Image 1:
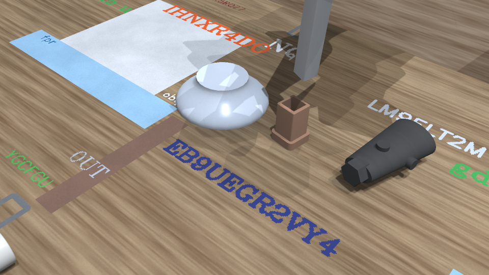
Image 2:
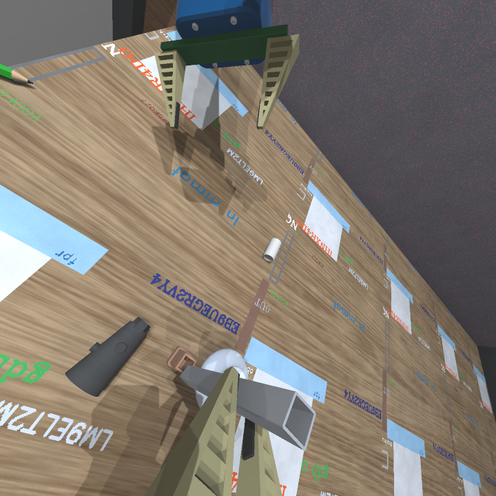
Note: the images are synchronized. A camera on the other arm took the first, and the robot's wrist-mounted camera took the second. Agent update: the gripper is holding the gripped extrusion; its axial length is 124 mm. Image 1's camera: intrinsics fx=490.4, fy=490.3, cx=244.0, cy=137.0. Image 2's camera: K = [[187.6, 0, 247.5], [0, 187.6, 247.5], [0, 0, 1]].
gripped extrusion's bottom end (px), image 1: [305, 73]
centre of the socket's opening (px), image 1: [293, 103]
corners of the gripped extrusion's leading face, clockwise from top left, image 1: [293, 71], [307, 65], [317, 75], [303, 81]
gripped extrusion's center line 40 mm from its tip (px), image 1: [316, 13]
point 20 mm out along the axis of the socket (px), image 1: [297, 75]
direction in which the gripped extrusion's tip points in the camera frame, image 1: [-0.04, 0.66, 0.75]
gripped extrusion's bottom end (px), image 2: [188, 374]
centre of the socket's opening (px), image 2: [186, 364]
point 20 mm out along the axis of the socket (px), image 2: [193, 370]
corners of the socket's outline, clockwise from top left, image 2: [186, 355], [194, 362], [187, 373], [178, 367]
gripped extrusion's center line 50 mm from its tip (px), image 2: [210, 383]
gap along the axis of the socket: 20 mm
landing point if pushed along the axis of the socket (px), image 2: [181, 368]
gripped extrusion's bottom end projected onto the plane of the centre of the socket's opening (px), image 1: [301, 102]
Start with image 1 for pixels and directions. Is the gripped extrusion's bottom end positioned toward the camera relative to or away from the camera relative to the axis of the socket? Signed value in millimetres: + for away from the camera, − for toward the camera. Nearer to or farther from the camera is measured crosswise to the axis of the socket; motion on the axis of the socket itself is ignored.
2
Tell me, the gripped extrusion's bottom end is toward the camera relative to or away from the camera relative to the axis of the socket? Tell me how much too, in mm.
away, 2 mm
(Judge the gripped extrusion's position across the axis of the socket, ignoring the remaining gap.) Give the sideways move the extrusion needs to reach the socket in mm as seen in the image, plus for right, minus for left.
-5 mm
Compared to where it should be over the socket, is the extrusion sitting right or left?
right
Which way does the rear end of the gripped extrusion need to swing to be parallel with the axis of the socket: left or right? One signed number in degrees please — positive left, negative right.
2.1
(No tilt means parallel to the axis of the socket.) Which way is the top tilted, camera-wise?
Toward the camera.
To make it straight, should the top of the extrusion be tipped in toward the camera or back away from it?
It should be tipped 8.8 degrees back away from the camera.
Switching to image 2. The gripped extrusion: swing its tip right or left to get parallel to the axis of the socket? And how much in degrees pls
left, 2.8°
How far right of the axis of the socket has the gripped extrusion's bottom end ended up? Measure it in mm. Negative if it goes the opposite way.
-4
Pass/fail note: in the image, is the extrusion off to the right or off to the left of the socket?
Off to the left
